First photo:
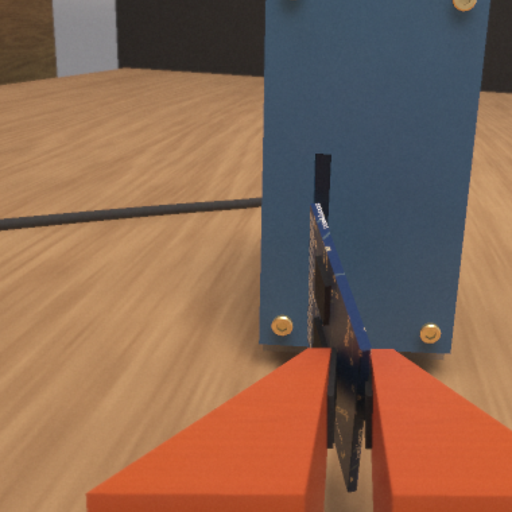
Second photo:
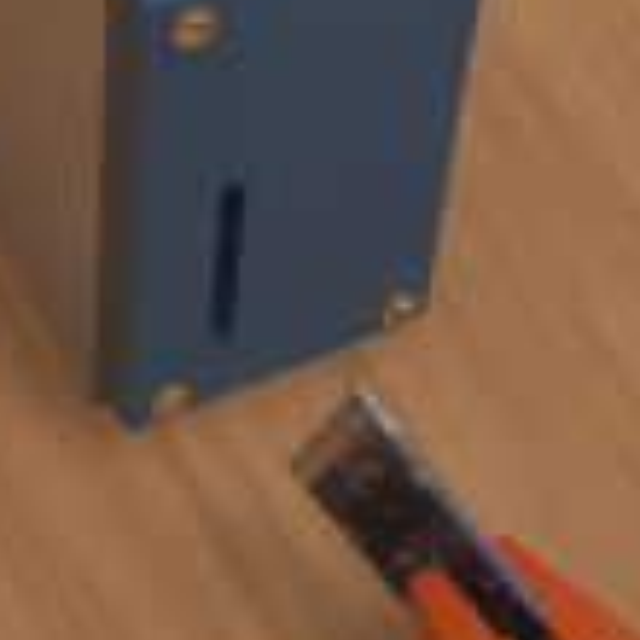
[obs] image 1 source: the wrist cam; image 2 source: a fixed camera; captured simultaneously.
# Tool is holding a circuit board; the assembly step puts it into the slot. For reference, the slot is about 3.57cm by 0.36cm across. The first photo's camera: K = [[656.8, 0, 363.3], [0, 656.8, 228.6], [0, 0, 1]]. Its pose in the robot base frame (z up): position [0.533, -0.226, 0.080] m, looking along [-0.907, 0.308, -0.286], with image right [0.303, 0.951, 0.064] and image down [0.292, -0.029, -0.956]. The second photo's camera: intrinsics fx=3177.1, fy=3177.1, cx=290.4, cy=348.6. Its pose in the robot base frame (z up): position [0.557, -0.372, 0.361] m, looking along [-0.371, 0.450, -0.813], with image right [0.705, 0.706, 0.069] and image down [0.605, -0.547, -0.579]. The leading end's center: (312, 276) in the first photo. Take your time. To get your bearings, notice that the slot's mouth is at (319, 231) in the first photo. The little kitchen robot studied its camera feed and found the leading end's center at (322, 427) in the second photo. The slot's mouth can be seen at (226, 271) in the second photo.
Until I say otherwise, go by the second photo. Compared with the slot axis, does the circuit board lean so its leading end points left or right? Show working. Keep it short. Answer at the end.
Leading end at (322, 427)
20 mm back along its center line: (424, 551)
If it were straight, that would be at (400, 550)
The difference has a component of 20.7 px right
At about 8.16 px/mm, that's 20.7 / 8.16 = 2.5 mm
Its tail end leans asin(2.5 / 20) = 7° that way, so its leading end points left
Answer: left
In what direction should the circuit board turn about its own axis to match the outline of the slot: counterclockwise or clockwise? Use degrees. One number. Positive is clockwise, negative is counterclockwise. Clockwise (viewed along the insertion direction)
3
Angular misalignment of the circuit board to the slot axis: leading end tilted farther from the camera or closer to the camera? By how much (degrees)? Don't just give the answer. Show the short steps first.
If it were straight, the circuit board would be seen about 62° from end-on
It's seen about 86° from end-on
Its tail end leans 86 - 62 = 24° farther from the camera, so its leading end points closer to the camera
Answer: 24° closer
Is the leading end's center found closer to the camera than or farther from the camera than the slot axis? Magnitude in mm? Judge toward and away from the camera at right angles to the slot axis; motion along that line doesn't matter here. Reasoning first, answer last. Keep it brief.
The second photo: leading end at (322, 427), slot at (226, 271)
The first photo: leading end at (312, 276), slot at (319, 231)
Let g be the gap along the axis, d the offset away from the second photo's camera, and s the offset to the right in the second photo
s ≈ -0.3 mm
In the second photo it looks 22.7 mm out along the axis: 0.86 g + 0.51 d = 22.7
In the first photo it looks 8.5 mm out along the axis: 0.3 g + 0.84 d - 0.45 s = 8.5
Solving: g = 26.0 mm, d = 0.7 mm
Answer: 0.7 mm farther
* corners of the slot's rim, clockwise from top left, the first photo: (315, 153), (331, 154), (323, 304), (308, 304)
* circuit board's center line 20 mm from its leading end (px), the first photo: (336, 354)
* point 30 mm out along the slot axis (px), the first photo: (311, 279)
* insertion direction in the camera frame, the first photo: [-0.01, -0.29, 0.96]
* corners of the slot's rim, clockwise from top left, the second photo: (221, 189), (247, 180), (231, 347), (207, 356)
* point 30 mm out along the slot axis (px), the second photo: (338, 448)
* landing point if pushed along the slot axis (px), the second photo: (226, 275)
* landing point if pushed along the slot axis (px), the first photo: (319, 235)
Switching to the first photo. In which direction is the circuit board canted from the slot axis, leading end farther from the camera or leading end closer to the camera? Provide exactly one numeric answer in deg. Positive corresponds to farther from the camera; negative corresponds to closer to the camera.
-18
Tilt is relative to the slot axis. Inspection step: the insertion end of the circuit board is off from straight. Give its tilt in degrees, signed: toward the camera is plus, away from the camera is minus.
18°
